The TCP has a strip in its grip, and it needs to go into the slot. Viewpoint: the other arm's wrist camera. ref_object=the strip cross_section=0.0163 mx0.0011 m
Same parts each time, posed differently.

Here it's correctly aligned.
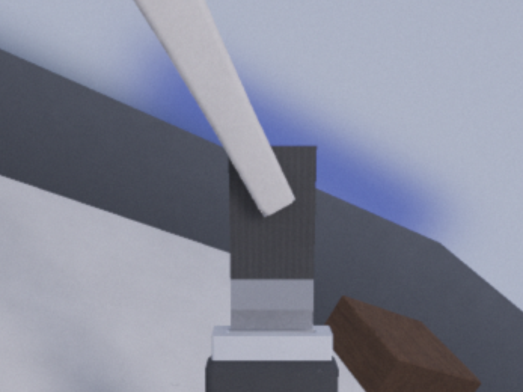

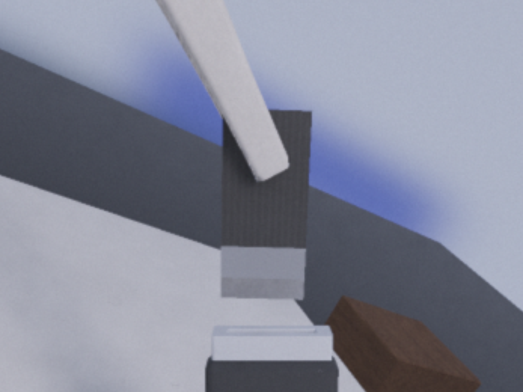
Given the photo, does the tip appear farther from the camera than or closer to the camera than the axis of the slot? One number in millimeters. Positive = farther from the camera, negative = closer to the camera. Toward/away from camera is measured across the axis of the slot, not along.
+0.2
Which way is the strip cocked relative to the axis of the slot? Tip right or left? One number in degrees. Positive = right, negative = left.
-2
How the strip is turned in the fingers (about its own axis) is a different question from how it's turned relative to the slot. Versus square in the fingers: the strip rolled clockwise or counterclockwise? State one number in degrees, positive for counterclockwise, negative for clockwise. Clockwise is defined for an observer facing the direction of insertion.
-5
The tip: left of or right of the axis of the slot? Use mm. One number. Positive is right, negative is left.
-2.0
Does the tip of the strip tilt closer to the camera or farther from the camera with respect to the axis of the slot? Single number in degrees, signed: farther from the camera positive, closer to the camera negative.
0
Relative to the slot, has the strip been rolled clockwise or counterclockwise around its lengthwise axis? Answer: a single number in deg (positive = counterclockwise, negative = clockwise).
+1
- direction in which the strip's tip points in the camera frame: [-0.03, 0.95, 0.31]
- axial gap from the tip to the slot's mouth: 6.5 mm

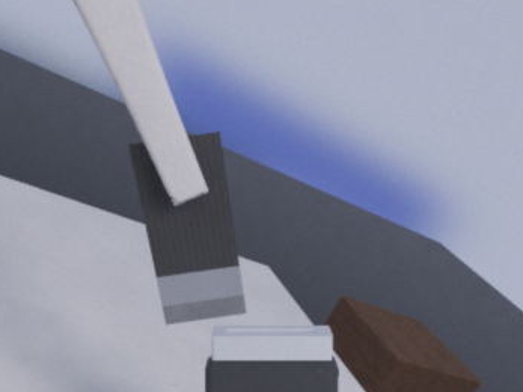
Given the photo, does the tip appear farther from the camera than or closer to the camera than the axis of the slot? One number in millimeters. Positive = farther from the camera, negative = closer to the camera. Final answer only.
+1.6
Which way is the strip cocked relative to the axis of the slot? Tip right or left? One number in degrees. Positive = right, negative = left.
+8
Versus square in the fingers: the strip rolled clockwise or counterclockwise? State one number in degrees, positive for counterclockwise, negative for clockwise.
-2
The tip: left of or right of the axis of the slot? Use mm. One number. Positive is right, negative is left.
-13.1
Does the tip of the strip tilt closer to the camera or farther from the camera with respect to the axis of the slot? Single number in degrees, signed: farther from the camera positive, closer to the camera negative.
+10
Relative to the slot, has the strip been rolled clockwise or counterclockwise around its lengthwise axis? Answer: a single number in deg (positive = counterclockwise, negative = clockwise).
+3
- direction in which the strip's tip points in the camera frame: [0.13, 0.87, 0.47]
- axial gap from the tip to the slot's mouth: 2.3 mm
